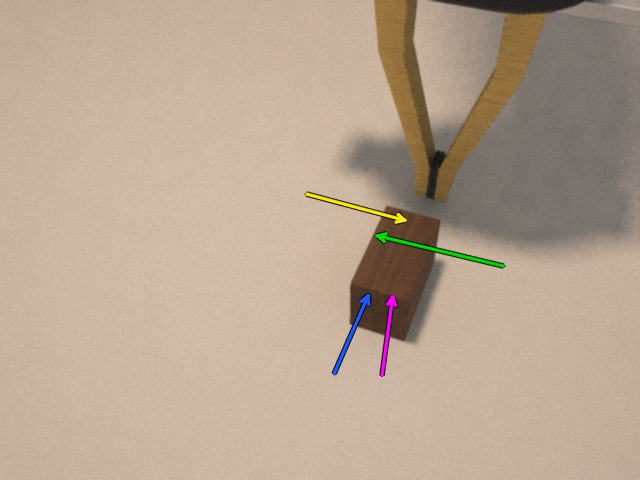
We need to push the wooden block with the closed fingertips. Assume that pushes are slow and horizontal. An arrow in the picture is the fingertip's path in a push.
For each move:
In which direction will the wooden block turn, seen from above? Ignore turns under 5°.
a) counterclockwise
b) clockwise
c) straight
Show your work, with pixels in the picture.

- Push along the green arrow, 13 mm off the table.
Center of mass: (395, 272)
Path: (503, 266) to (377, 235)
Looking along the push, its line passes 16 mm right of the center of mass.
Pushing on the right turns it counterclockwise.
Answer: a
